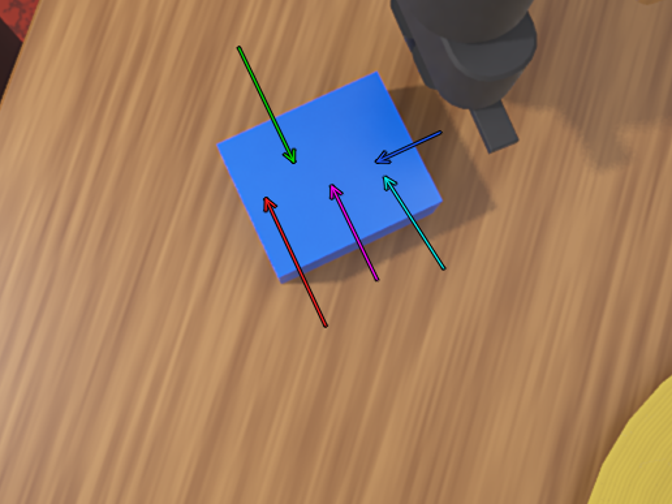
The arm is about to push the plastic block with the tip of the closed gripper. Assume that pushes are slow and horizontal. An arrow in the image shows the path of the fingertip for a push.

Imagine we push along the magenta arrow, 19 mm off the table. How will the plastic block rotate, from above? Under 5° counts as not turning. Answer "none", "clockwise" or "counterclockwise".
none
